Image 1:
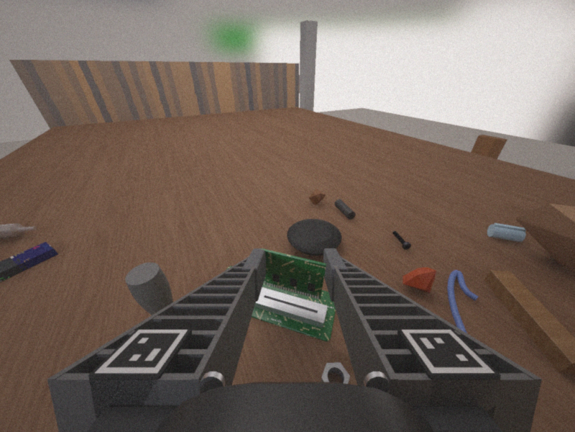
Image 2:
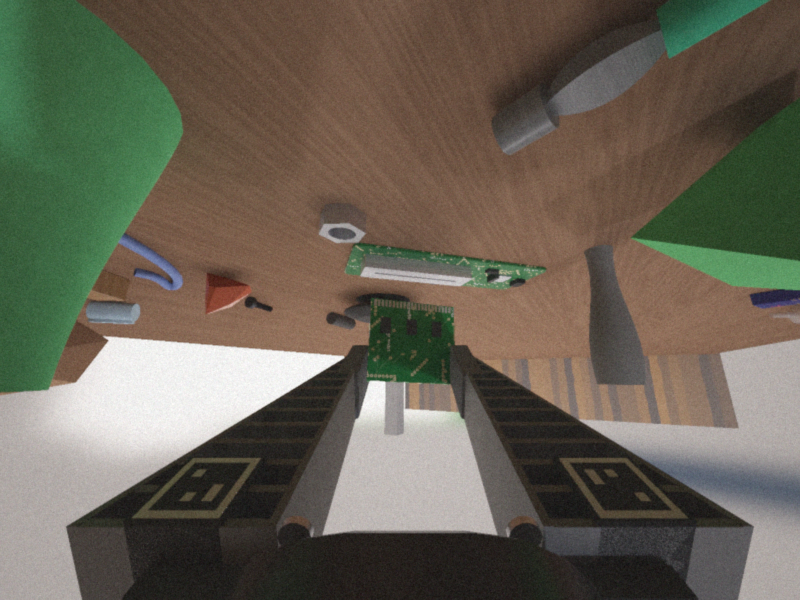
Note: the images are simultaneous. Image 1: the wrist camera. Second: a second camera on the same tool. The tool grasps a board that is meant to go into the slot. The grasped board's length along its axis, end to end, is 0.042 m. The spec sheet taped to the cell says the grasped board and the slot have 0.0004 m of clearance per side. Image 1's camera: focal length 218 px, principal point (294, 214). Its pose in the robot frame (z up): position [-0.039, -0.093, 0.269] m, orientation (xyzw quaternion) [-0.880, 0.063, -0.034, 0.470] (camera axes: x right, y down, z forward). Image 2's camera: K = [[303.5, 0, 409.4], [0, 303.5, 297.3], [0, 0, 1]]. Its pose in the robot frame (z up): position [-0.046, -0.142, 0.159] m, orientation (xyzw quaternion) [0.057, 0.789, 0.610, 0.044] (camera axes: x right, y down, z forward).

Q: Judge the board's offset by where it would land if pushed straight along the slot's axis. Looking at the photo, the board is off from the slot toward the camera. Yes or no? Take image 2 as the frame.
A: No
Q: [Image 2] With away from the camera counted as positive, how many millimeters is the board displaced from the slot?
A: 1.7 mm
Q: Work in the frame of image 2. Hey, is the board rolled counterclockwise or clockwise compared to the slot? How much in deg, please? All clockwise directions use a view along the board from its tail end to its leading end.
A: Counterclockwise, 2°
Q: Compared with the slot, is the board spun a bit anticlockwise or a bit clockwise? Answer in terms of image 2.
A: anticlockwise
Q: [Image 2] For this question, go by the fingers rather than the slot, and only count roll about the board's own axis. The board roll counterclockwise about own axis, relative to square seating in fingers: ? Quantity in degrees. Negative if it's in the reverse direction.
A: -16
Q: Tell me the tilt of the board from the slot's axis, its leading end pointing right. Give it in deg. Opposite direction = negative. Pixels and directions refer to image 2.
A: 1
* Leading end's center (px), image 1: (292, 291)
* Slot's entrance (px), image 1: (289, 303)
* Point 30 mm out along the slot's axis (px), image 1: (289, 279)
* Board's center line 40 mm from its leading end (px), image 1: (292, 258)
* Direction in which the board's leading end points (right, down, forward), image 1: [-0.02, 0.78, 0.62]
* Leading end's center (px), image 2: (413, 302)
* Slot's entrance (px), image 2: (417, 277)
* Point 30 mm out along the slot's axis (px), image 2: (417, 331)
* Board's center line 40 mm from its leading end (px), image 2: (412, 378)
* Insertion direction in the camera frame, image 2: [0.00, -0.97, 0.25]
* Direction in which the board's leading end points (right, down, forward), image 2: [0.02, -0.94, 0.33]
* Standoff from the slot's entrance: 14.1 mm
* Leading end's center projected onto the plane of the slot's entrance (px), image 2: (413, 278)
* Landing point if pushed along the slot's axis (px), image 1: (292, 301)
